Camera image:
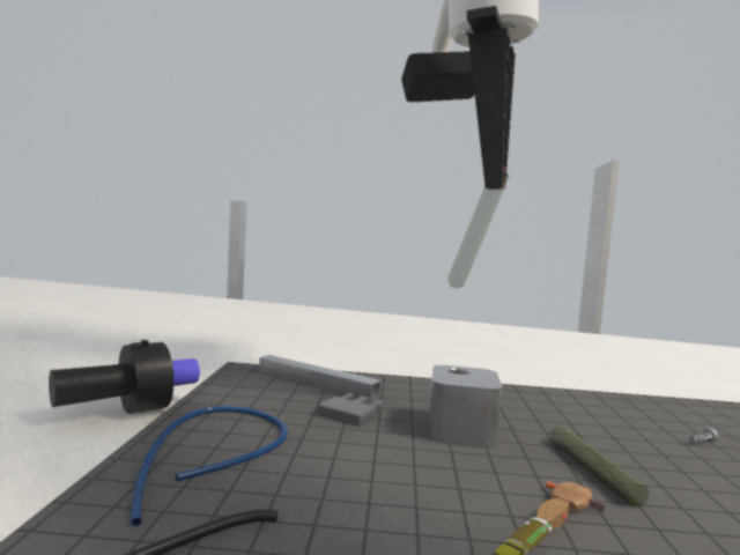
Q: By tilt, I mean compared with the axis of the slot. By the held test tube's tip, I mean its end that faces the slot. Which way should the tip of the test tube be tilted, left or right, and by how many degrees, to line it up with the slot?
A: Right, 17 degrees
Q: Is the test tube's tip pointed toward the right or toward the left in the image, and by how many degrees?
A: Toward the left, 17°
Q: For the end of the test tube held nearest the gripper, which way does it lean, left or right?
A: right
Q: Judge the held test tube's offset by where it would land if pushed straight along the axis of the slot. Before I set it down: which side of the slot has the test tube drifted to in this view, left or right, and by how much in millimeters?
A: Left, 8 millimeters
